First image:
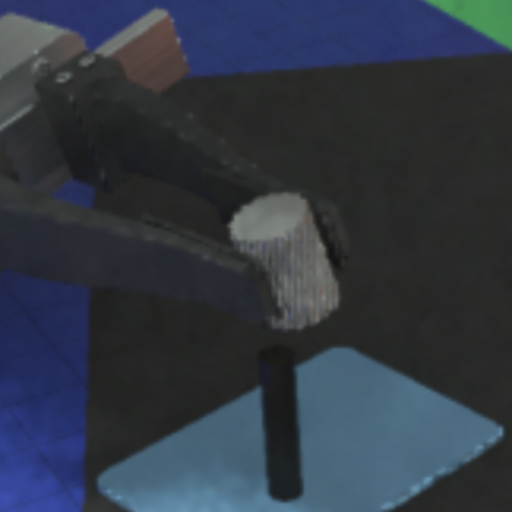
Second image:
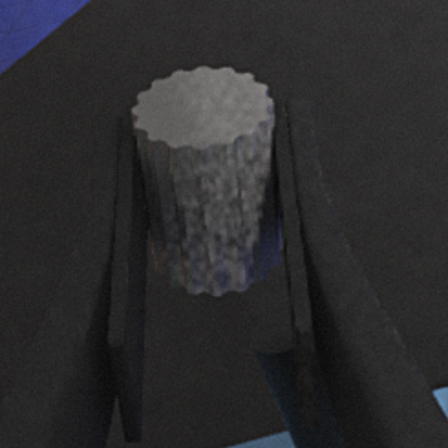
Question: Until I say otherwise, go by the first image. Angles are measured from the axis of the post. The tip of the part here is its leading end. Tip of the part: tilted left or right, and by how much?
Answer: Right by 14°
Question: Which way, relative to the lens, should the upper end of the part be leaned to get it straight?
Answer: Away from the lens
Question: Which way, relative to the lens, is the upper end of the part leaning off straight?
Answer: Toward the lens
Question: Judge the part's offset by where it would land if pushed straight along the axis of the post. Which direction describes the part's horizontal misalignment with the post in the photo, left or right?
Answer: Right
